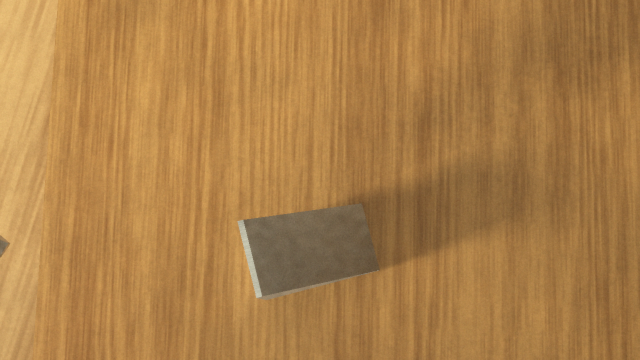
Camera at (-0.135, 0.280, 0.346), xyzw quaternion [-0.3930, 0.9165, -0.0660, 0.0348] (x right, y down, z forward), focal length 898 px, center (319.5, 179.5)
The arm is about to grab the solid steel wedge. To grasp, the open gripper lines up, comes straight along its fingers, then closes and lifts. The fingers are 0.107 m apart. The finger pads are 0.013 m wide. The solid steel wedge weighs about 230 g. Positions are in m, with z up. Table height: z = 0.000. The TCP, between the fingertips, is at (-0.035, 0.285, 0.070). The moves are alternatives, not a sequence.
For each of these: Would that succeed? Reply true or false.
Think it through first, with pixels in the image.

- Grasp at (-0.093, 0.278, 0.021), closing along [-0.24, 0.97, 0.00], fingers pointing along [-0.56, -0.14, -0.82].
Open fingertips: (175, 352) and (337, 105)
Their height above the table: 0.021 m
Way in: clear.
The fingers overlap it by 0.015 m from their tips.
They meet a corner or a slope.
That's too steep for friction to hold.
Answer: false

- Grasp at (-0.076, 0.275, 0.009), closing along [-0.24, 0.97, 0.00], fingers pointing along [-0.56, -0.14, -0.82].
Open fingertips: (154, 312) and (310, 76)
Their height above the table: 0.009 m
Way in: clear.
Between the pads: nothing. They close 0.010 m to the side of it.
Answer: false
